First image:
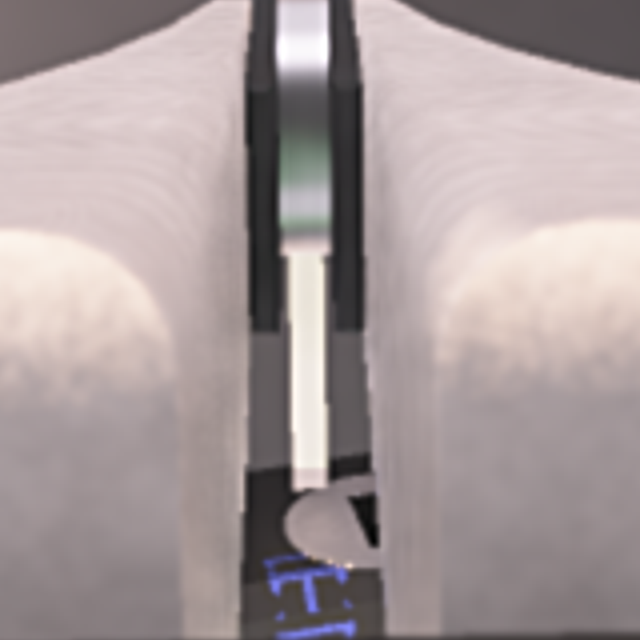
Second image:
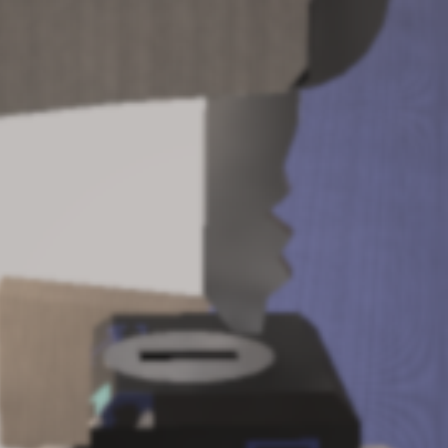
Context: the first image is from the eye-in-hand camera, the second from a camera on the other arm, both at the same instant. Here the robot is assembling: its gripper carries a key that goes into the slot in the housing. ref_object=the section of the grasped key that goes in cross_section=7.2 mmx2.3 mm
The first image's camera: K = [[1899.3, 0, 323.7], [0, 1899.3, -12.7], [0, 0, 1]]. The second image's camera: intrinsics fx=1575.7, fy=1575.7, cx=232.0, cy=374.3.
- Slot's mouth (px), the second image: (188, 356)
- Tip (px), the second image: (248, 328)
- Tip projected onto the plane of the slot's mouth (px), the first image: (310, 494)
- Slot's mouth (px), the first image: (376, 519)
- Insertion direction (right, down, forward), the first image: [0.06, 0.97, 0.24]
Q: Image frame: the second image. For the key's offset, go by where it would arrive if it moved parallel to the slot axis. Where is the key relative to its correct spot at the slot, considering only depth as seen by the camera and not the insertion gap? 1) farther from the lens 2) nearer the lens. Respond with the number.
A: 1
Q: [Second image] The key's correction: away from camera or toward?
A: Toward the camera.
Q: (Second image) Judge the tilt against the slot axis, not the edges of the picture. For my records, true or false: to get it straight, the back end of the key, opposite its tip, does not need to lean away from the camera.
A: False
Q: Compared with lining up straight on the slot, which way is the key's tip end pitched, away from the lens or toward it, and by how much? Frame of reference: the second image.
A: Away from the lens, 3°
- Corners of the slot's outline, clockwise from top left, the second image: (138, 351), (236, 350), (239, 360), (139, 361)
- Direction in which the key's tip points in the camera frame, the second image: [-0.02, 0.94, 0.35]
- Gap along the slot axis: 1.1 mm
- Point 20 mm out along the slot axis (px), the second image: (188, 95)
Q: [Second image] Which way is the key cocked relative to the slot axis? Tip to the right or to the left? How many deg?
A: 1° left
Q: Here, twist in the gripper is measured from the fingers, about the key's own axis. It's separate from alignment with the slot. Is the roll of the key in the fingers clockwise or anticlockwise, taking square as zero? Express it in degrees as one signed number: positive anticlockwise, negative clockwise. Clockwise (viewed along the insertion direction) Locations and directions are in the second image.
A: 0
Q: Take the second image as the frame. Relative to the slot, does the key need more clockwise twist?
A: No.
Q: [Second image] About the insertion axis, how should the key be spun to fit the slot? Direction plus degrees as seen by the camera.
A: CCW 11°
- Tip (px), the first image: (310, 481)
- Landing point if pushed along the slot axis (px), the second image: (248, 341)
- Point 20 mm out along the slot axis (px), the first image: (361, 259)
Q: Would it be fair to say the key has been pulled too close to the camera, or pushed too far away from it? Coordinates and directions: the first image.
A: pushed
